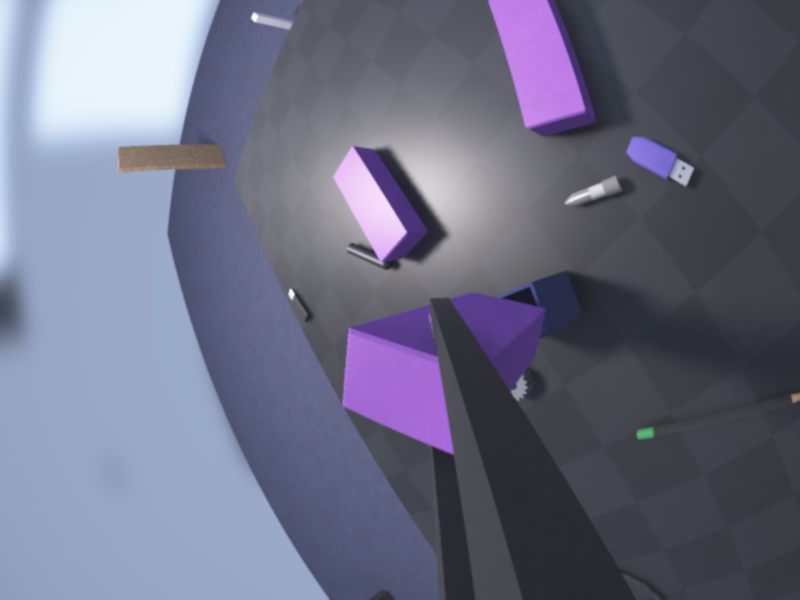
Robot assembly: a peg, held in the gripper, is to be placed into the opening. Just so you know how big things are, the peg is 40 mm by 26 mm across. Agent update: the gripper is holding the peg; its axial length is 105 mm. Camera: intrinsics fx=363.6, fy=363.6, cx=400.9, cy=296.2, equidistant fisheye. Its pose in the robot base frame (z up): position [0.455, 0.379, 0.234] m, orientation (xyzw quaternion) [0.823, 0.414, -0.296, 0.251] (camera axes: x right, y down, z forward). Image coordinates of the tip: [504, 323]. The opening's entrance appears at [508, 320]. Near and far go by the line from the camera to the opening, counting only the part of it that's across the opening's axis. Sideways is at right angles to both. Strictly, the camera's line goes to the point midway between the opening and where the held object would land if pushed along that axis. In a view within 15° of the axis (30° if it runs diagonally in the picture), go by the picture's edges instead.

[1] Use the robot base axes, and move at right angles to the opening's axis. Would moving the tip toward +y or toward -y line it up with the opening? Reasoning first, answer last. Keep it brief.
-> Move toward the bottom of the picture ≈ -0.8 mm, along [0.99, -0.14, 0.00]
Move further from the camera ≈ 4.0 mm, along [-0.14, -0.99, 0.00]
y: -0.8 × -0.14 + 4.0 × -0.99 = -3.8 mm
Final answer: -y
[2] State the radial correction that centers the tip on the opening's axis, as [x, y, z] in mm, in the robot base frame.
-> [-1.4, -3.8, 0.0]
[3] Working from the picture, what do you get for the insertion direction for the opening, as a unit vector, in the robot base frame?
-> [0.00, 0.00, -1.00]
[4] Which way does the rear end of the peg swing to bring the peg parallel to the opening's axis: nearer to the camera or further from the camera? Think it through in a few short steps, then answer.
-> Tip at [504, 323]
50 mm back along its center line: [472, 346]
If it were straight, that would be at [447, 350]
The difference has a component of 21.7 px nearer to the camera
At about 1.88 px/mm, that's 21.7 / 1.88 = 11.5 mm
Its rear end leans asin(11.5 / 50) = 13° that way, so its tip points further from the camera
Final answer: further
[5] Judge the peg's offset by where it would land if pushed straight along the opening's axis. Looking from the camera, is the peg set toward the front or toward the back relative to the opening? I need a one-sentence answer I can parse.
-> It is set toward the front.
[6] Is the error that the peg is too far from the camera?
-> No
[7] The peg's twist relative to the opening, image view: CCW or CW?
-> CW
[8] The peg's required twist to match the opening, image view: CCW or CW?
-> CCW
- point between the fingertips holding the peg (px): [436, 353]
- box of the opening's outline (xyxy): [472, 286, 547, 350]
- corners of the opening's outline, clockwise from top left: [472, 309], [530, 286], [547, 333], [488, 350]
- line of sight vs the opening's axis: 31 degrees
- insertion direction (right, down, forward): [0.70, -0.17, 0.70]
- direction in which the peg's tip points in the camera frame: [0.52, -0.11, 0.85]
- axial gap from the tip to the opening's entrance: 11.3 mm
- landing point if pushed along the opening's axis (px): [514, 319]
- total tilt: 14 degrees
